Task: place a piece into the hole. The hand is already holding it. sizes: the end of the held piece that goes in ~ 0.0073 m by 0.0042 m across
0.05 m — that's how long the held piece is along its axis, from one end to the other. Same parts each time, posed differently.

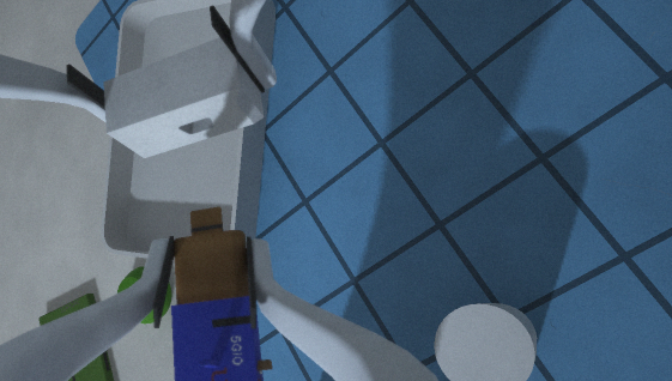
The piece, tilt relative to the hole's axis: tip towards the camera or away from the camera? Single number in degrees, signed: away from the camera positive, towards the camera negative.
0
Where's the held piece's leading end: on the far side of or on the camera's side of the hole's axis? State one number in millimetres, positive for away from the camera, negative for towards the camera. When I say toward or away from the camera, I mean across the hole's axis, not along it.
5
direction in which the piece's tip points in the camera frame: [-0.08, -0.95, 0.31]

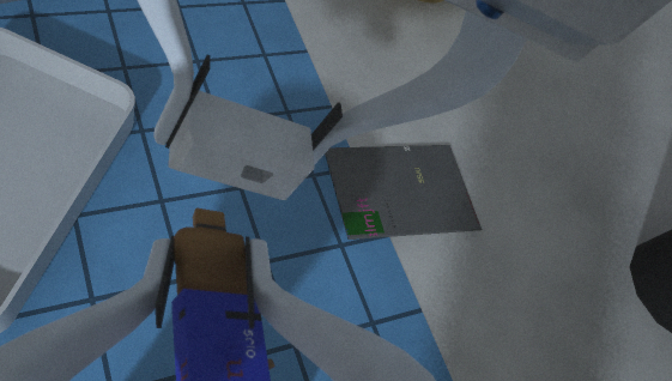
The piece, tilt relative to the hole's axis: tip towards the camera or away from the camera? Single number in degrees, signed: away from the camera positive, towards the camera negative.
-3
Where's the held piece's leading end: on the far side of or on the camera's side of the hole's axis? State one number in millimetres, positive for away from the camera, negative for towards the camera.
-4
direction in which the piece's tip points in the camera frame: [-0.11, -0.86, 0.50]

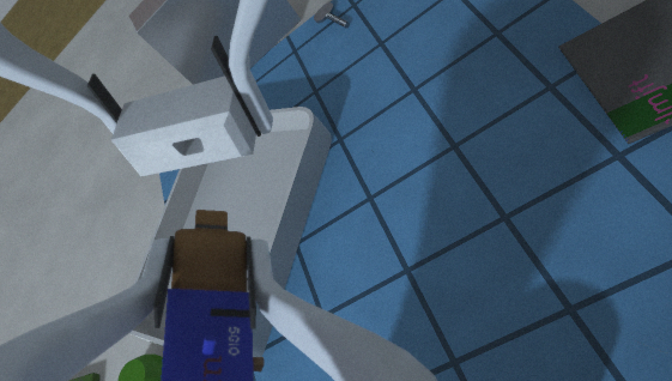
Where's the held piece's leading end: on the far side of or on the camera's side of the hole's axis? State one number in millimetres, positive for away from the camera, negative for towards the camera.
0
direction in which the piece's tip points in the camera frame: [0.01, -0.84, 0.55]

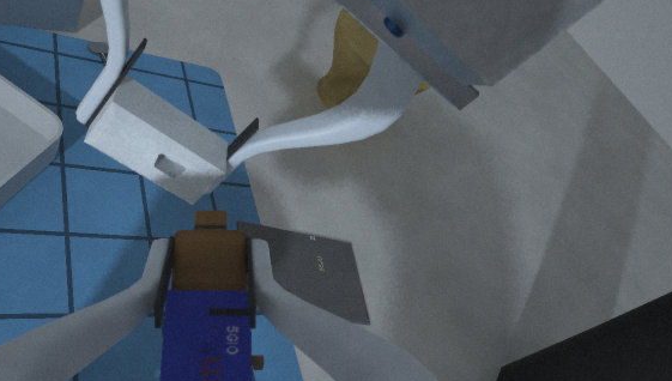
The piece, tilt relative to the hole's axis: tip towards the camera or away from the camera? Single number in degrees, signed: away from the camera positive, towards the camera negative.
-11
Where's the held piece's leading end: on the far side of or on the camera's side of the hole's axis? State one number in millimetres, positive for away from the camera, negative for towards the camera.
-3
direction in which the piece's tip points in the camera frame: [0.01, -0.84, 0.55]

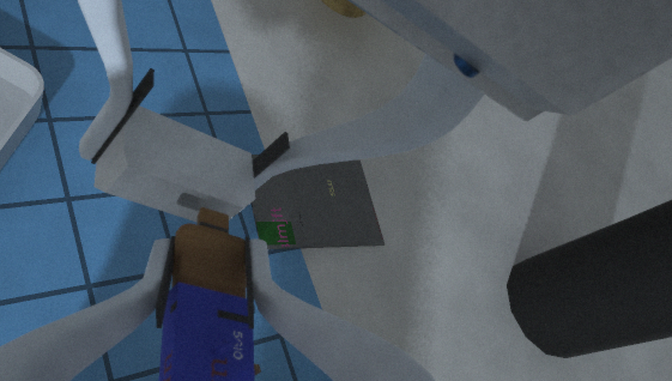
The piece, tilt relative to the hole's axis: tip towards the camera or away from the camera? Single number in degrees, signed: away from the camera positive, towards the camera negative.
2
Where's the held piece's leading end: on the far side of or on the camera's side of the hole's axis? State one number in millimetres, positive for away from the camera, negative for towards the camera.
2
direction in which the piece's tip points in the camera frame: [0.01, -0.84, 0.55]

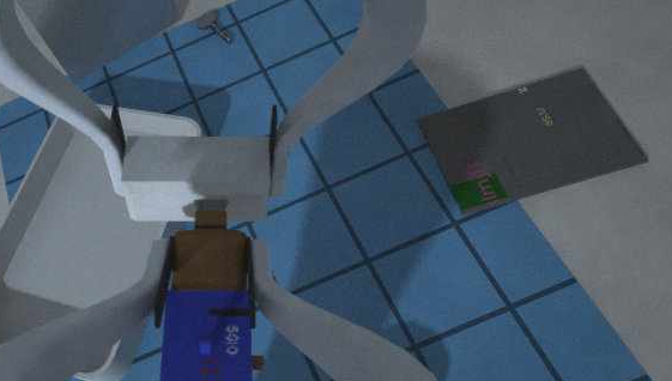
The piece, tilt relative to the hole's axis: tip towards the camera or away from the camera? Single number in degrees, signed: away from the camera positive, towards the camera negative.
0
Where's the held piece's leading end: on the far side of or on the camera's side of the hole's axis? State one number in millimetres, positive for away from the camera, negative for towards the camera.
0
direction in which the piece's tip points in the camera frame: [0.01, -0.84, 0.55]

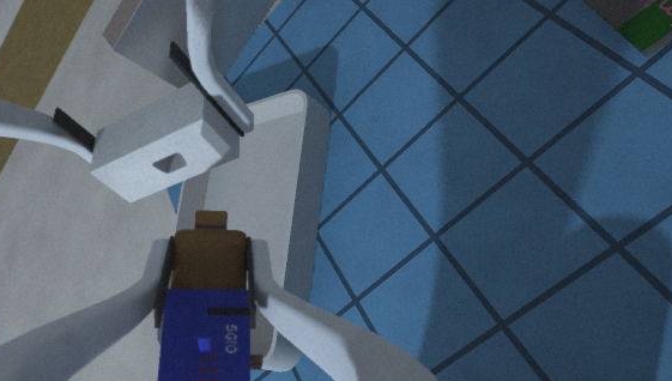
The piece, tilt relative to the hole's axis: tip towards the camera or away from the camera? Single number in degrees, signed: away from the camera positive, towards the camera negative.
1
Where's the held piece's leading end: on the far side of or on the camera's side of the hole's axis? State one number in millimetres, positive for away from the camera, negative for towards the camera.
5
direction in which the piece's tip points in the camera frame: [0.02, -0.82, 0.57]

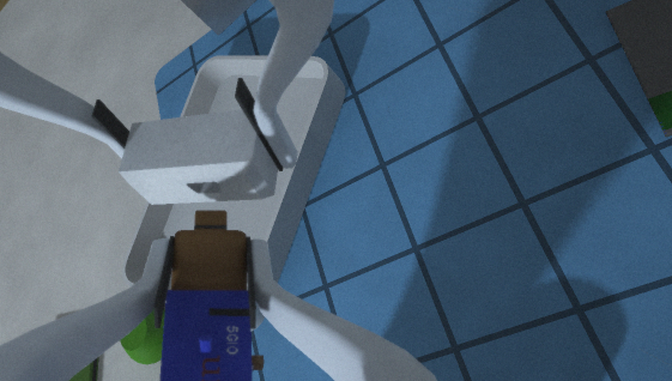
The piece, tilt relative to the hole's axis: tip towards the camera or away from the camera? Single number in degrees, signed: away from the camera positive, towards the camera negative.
11
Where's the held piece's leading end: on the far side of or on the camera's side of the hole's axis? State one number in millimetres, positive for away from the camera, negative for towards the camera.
4
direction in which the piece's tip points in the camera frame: [0.01, -0.84, 0.55]
